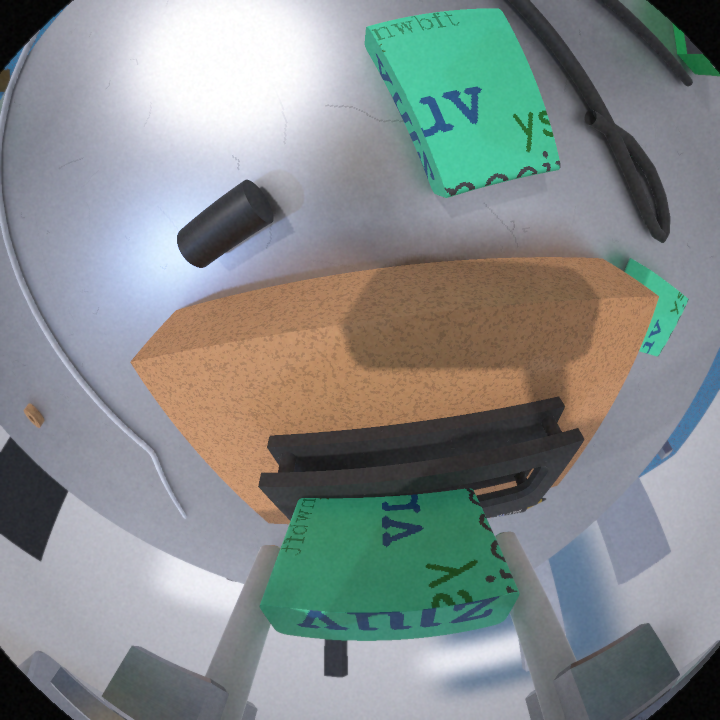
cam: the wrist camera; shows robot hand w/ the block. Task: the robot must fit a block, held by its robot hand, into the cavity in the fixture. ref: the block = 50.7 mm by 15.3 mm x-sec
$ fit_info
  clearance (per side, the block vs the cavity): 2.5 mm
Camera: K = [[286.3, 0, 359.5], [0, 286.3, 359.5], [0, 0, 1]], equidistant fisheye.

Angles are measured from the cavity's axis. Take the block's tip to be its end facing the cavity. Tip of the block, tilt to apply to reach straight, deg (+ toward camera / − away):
26.0°
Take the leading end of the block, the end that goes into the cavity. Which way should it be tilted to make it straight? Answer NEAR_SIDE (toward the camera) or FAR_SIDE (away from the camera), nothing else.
NEAR_SIDE
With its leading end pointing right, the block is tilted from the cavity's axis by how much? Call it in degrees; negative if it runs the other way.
-2.6
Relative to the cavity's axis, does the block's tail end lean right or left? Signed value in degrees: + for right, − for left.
2.6
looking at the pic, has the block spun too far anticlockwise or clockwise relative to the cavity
clockwise
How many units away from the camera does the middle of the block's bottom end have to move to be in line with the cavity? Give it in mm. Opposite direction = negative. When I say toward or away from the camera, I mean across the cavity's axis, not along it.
10.5
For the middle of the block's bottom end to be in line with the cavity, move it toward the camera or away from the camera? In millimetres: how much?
10.5 mm away
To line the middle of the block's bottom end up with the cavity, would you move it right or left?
right
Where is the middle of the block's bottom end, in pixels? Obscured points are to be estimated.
(386, 515)
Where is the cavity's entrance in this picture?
(462, 500)
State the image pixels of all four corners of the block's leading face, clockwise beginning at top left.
(296, 497), (475, 486), (469, 524), (305, 533)
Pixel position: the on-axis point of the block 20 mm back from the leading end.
(388, 569)
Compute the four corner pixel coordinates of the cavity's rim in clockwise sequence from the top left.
(373, 499), (547, 467), (528, 494), (379, 521)
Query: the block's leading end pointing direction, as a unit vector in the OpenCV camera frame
[0.05, -0.21, 0.98]
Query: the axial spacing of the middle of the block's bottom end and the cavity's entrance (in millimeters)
4.9
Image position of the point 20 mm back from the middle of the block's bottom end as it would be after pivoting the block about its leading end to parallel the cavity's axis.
(391, 581)
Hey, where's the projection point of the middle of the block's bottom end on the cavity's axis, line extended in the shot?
(465, 513)
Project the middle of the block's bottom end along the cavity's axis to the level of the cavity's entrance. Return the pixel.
(385, 501)
